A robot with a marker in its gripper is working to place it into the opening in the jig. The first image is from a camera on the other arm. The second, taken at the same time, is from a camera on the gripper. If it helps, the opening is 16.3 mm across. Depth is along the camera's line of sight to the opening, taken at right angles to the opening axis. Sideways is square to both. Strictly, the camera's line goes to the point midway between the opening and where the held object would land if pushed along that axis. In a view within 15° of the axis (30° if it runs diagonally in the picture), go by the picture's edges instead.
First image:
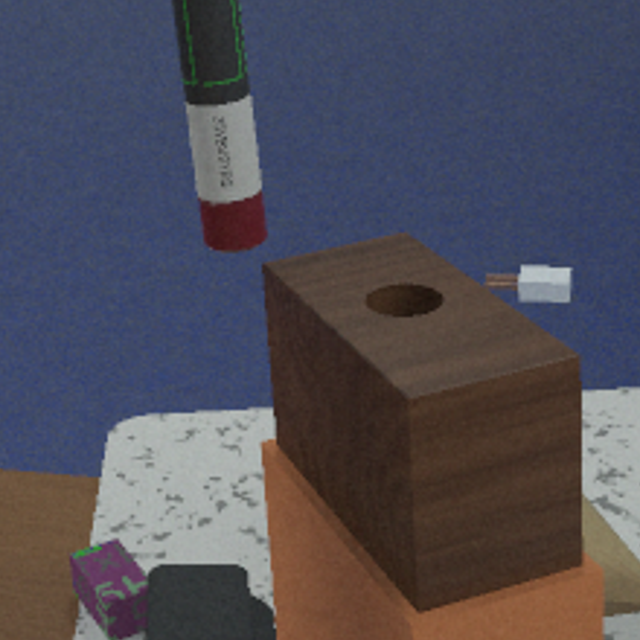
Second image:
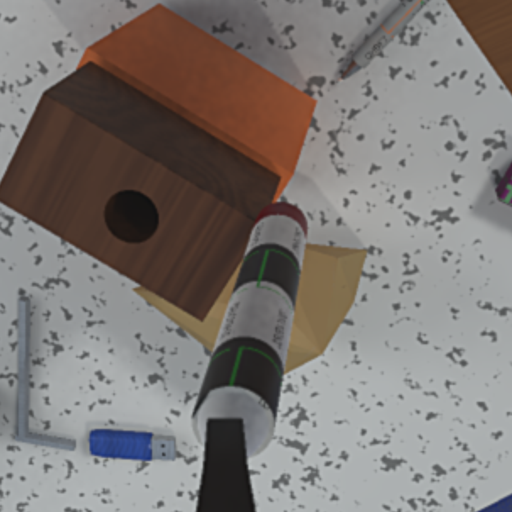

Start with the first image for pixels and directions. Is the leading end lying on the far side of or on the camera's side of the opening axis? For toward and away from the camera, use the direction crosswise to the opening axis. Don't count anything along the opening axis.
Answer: Far side
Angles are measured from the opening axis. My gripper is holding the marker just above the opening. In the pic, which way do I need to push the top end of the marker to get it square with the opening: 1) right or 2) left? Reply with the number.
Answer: 1
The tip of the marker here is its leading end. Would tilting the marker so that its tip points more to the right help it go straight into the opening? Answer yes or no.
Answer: no
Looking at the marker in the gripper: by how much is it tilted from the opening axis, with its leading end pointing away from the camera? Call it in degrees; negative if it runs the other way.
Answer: 0
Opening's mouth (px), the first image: (404, 300)
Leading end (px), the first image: (236, 241)
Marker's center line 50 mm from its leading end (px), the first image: (209, 31)
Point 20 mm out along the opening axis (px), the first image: (399, 211)
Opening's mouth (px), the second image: (131, 217)
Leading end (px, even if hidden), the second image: (281, 226)
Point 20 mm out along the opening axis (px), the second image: (113, 241)
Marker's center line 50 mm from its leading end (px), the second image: (264, 294)
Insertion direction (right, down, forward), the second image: [0.16, -0.41, 0.90]
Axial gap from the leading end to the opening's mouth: 0.5 cm
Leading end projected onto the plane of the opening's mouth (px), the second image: (283, 220)
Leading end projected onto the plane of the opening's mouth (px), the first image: (237, 260)
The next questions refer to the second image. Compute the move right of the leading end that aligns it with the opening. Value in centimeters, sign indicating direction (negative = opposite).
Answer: -3.9
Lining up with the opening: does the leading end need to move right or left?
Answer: Left
